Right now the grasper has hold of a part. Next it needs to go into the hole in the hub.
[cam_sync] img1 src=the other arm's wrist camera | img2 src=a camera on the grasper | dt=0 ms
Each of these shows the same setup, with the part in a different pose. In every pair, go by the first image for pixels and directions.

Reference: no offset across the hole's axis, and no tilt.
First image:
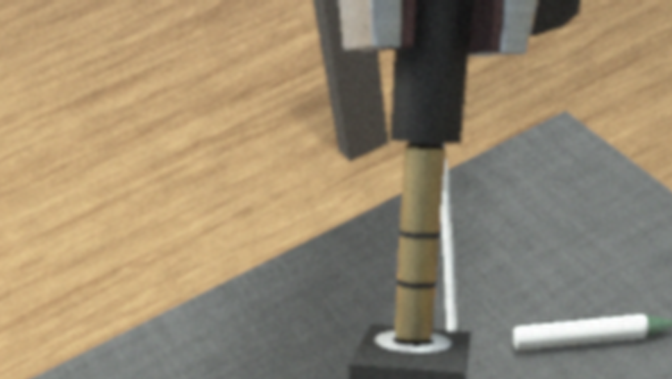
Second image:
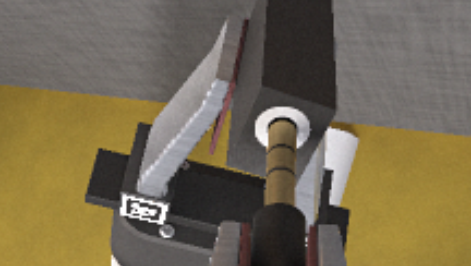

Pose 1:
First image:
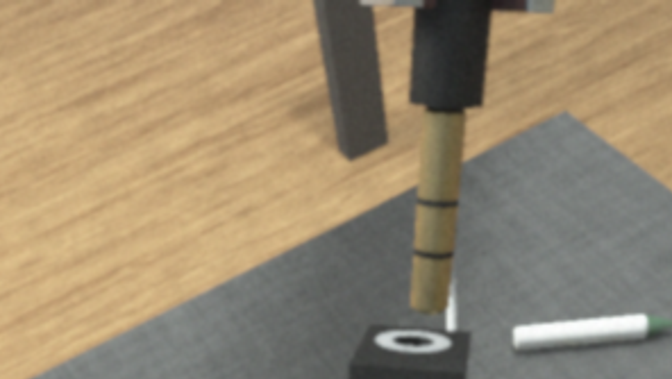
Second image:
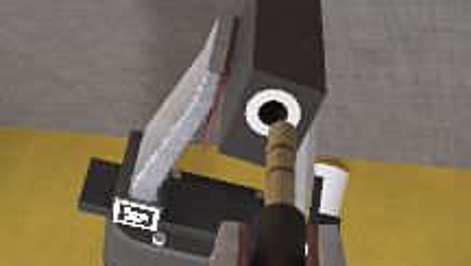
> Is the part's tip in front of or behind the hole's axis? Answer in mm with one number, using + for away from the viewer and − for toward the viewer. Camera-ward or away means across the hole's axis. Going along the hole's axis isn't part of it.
-0.2
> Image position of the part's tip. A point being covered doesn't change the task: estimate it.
(429, 310)
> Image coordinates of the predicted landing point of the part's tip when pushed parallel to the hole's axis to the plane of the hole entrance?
(427, 342)

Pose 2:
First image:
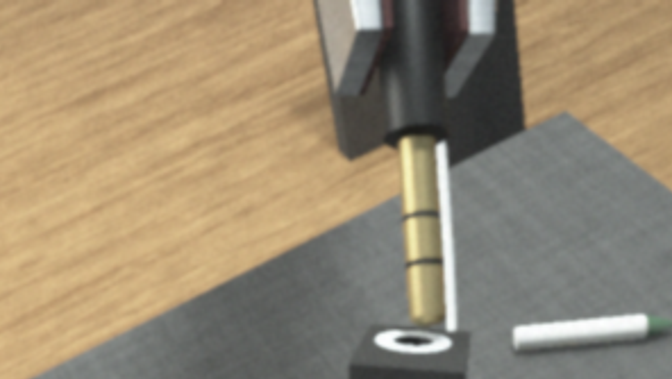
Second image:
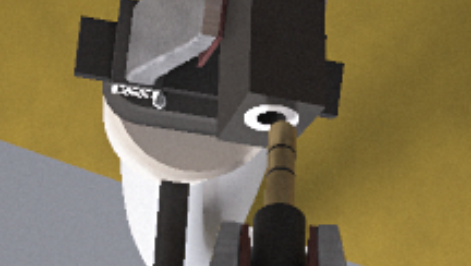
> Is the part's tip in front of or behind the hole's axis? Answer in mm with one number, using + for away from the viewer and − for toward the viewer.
0.7
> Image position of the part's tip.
(428, 324)
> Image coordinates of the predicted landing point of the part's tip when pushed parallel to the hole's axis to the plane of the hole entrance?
(427, 340)

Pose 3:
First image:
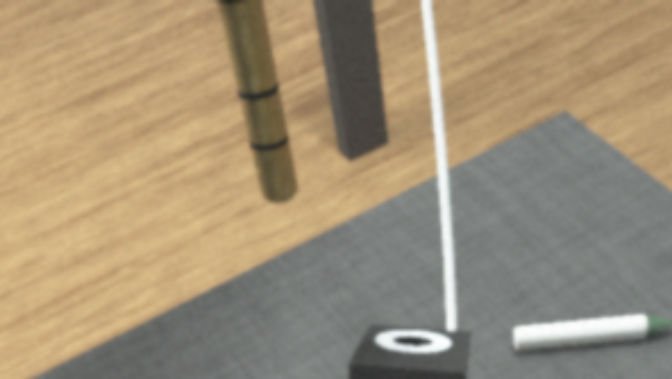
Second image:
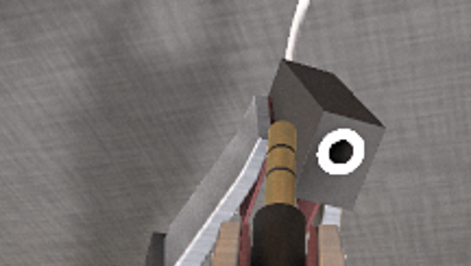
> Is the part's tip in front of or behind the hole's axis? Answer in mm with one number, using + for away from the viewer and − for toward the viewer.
11.2
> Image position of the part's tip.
(281, 197)
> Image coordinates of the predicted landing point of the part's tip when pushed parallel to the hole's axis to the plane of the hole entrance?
(282, 319)

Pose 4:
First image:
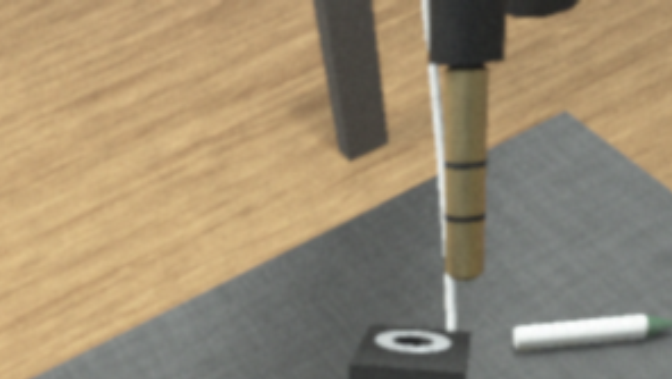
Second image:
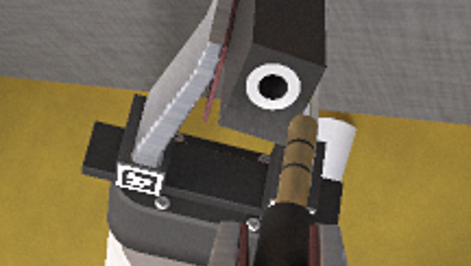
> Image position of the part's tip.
(464, 277)
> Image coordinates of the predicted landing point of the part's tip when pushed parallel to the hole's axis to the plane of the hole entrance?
(458, 343)
